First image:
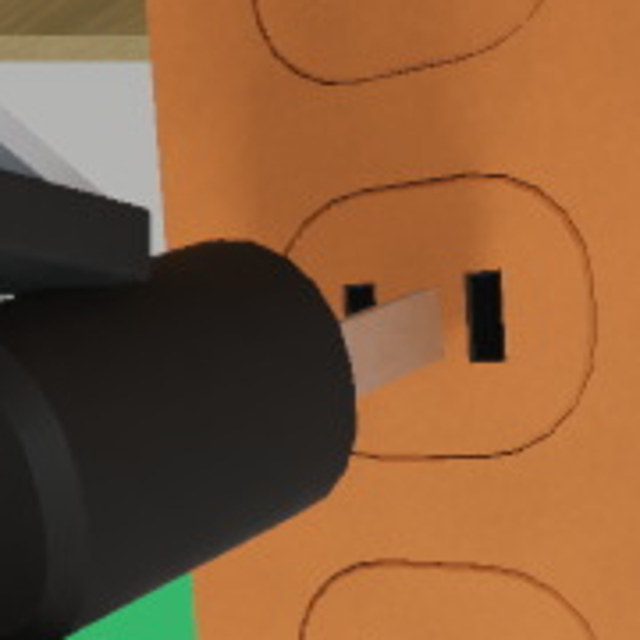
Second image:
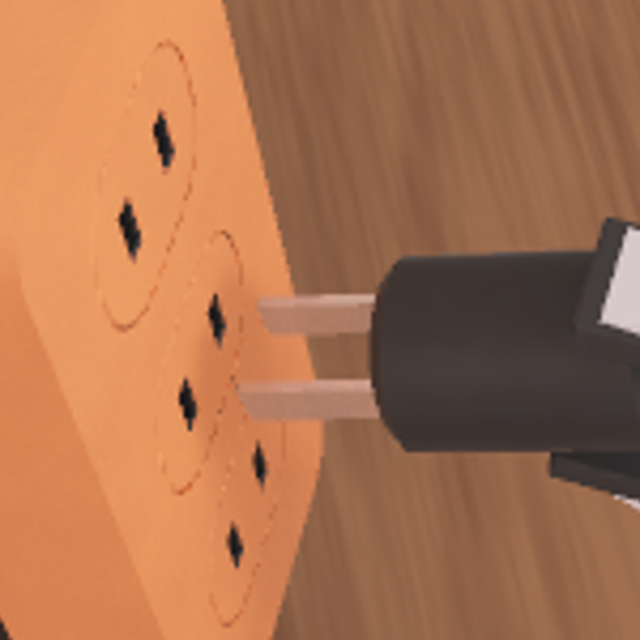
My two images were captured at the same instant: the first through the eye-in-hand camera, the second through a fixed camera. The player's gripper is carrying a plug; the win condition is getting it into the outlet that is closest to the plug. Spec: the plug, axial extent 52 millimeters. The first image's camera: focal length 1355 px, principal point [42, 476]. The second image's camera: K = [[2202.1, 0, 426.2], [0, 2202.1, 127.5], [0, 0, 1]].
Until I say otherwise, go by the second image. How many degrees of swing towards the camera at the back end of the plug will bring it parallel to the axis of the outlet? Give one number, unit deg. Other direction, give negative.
-6
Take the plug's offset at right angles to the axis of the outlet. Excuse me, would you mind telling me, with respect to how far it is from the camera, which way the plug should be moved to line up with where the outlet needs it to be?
Nearer the camera
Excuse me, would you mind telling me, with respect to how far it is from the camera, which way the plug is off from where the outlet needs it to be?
Too far from the camera
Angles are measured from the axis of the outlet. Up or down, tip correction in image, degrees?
Up 9°
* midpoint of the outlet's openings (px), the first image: [420, 322]
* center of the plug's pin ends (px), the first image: [374, 325]
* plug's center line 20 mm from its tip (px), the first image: [240, 380]
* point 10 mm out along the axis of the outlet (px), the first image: [367, 327]
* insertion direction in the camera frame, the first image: [0.68, -0.14, 0.72]
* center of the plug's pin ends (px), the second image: [253, 358]
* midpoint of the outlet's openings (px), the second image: [202, 361]
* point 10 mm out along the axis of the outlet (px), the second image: [278, 372]
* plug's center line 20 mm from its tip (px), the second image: [405, 354]
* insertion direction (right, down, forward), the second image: [-0.97, -0.12, 0.21]
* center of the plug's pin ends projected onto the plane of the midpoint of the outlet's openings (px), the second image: [206, 351]
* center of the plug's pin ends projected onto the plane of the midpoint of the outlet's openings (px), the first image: [406, 322]
